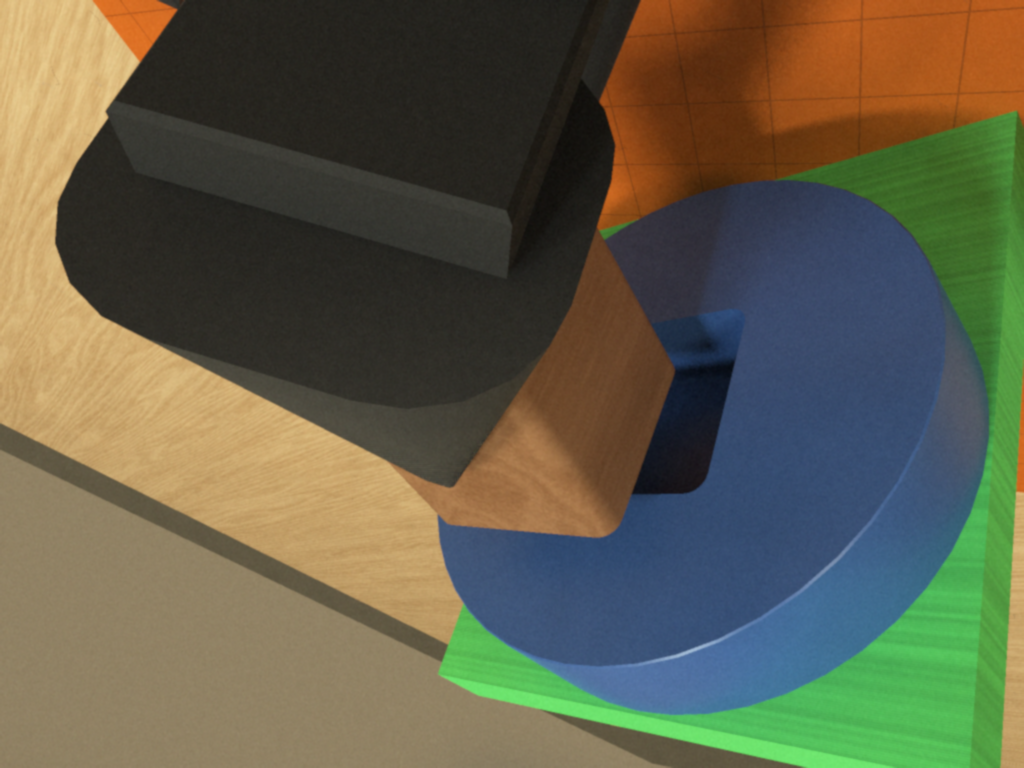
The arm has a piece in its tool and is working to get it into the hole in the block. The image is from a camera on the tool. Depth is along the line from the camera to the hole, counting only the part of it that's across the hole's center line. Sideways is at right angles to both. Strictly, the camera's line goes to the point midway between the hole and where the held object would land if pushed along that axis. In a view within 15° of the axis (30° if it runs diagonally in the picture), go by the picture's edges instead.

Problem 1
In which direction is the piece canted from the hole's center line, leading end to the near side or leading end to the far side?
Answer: Far side
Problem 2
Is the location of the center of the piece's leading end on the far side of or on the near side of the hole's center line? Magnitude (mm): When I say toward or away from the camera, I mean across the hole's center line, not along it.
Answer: 0.6 mm to the far side
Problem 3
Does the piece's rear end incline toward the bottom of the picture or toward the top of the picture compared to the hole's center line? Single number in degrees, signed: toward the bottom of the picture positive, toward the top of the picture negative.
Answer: -10
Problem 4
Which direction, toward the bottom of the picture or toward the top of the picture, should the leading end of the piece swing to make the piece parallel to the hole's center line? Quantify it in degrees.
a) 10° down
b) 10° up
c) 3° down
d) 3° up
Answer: b
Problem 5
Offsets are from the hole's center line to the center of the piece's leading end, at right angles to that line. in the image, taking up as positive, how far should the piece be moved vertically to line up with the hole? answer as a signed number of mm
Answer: +15.9 mm
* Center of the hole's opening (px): [635, 403]
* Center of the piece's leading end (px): [556, 442]
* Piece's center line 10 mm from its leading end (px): [532, 409]
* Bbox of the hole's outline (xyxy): [528, 305, 748, 496]
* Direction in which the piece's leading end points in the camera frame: [0.48, 0.64, 0.60]
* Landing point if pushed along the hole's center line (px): [578, 461]
